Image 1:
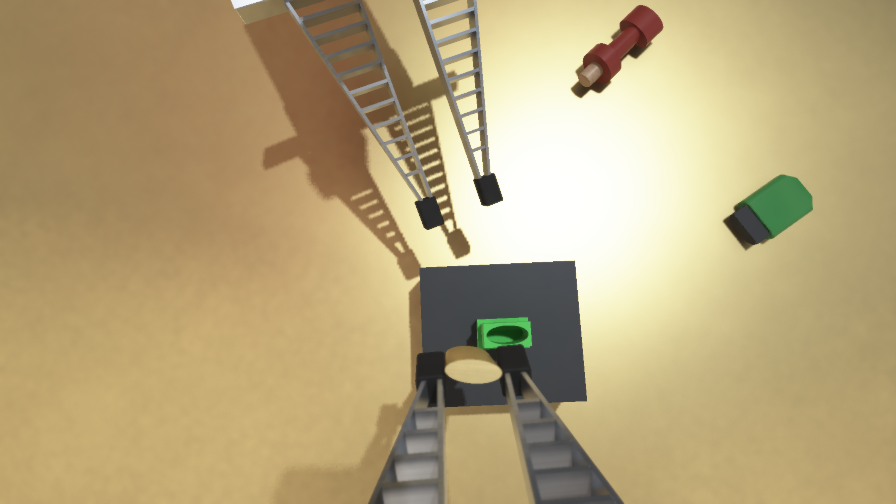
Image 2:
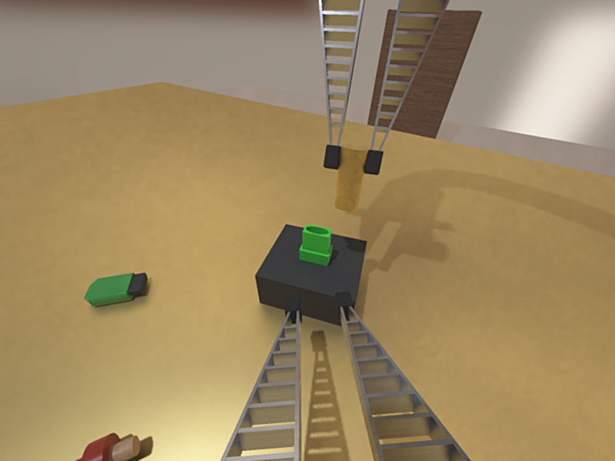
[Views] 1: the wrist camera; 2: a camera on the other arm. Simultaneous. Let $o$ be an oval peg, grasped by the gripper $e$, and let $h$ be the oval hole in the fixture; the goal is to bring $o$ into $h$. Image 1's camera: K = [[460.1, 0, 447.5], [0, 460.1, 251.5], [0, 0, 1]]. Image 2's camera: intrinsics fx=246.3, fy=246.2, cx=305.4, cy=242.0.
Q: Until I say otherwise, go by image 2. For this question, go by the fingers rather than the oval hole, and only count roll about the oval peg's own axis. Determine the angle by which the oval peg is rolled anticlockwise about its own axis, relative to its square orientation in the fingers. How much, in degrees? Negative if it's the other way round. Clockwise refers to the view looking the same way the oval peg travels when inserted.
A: -9
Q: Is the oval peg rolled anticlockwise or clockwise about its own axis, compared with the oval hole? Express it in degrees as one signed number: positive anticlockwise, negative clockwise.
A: -6
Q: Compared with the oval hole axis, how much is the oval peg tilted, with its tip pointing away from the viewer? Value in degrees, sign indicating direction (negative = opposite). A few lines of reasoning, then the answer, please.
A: If it were straight, the oval peg would be seen about 56° from end-on
It's seen about 59° from end-on
Its back end leans 59 - 56 = 3° away from the viewer, so its tip points toward the viewer
Answer: -3
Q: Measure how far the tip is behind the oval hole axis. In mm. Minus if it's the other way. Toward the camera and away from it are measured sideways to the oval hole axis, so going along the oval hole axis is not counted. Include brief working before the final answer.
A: Tip at (345, 208), oval hole at (317, 230)
Gap along the axis ≈ 22.1 mm
Pushed straight in, it lands at (342, 230)
Its miss has a component of 2.8 px away from the viewer
Scale that way ≈ 0.75 px/mm
Offset = 2.8 / 0.75 = 3.7 mm
Answer: 3.7
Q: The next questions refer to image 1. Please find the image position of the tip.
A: (467, 354)
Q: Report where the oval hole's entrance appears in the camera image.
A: (507, 334)
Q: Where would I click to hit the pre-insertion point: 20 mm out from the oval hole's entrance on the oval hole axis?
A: (512, 336)
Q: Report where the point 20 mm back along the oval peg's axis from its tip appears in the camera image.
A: (469, 360)
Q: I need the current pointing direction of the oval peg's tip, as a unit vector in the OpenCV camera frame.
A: [0.00, 0.11, 0.99]
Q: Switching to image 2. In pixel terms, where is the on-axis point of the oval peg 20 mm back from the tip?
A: (348, 185)
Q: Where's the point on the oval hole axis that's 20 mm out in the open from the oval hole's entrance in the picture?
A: (318, 210)
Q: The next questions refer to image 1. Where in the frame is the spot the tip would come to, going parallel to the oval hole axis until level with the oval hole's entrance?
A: (466, 351)
